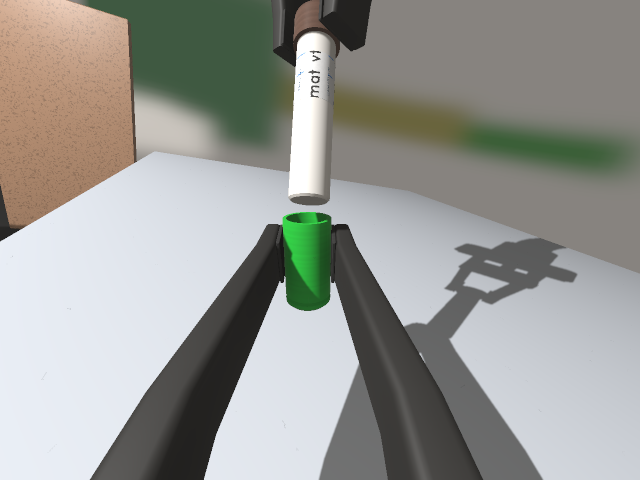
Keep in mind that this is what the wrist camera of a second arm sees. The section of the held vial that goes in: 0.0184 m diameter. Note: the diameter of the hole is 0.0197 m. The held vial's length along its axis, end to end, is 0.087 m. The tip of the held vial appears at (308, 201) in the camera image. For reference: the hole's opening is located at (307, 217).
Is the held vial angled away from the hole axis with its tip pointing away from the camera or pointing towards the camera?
Towards
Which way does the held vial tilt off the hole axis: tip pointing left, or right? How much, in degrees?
Left, 4 degrees
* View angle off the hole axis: 75 degrees
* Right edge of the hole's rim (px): (327, 217)
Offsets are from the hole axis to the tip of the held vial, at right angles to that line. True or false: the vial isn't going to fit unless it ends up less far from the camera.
False
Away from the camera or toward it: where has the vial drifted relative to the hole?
Toward it
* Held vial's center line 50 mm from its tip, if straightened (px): (307, 70)
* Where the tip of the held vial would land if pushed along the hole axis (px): (309, 220)
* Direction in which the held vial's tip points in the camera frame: [-0.04, 0.99, -0.10]
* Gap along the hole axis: 9 mm
